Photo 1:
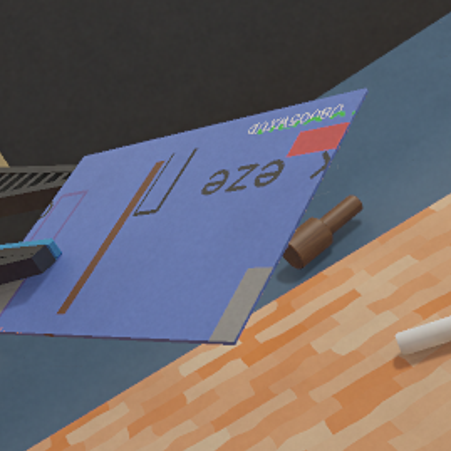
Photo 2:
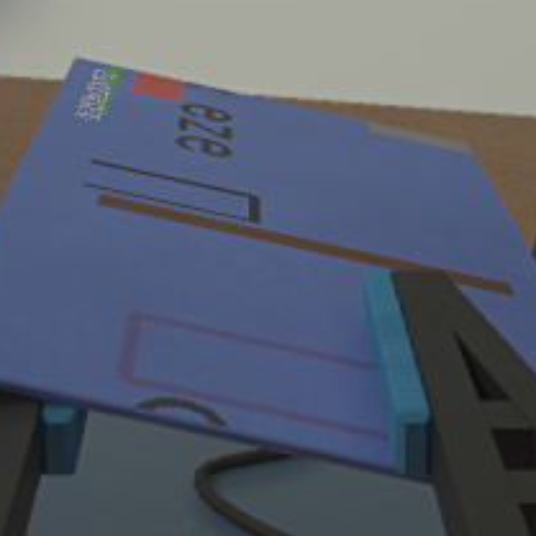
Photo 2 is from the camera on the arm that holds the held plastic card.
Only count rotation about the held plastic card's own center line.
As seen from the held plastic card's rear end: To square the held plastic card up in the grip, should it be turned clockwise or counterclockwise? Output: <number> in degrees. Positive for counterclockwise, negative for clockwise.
12
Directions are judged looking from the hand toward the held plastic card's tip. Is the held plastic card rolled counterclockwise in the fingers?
No
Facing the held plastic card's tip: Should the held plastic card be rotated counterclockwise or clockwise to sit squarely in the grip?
Clockwise
